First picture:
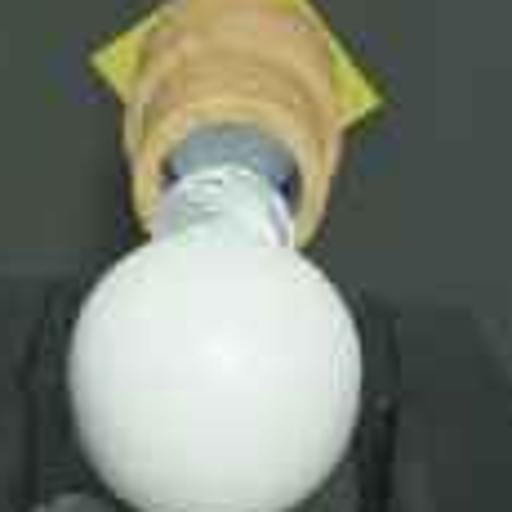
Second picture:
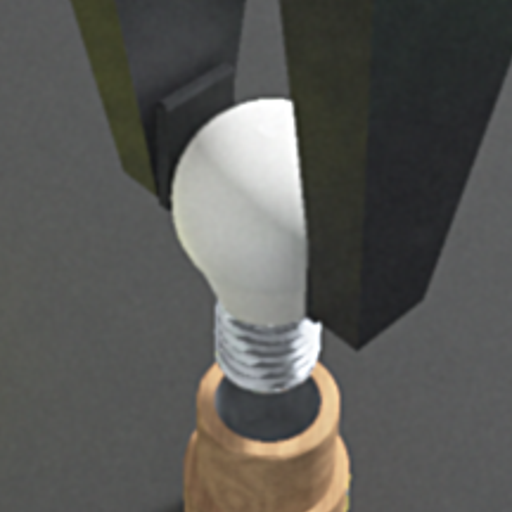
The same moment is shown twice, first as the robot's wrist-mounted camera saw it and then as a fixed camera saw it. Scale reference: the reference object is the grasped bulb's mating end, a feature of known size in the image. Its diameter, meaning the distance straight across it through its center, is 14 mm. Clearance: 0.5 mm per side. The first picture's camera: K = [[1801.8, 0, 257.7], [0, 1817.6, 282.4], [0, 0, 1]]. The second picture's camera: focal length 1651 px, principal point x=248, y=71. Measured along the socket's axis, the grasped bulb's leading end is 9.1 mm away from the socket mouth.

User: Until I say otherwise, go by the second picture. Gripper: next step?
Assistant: It's lined up and straight, so guide it straight in.
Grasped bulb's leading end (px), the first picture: x=223, y=229
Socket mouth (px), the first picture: x=229, y=190
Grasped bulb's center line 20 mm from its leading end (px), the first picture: x=217, y=325
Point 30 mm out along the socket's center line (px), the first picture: x=221, y=329
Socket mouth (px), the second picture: x=268, y=399
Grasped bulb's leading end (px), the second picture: x=266, y=355
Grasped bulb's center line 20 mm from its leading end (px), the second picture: x=270, y=253
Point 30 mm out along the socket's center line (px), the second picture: x=272, y=249
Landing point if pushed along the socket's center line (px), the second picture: x=265, y=398
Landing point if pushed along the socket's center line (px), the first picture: x=225, y=191
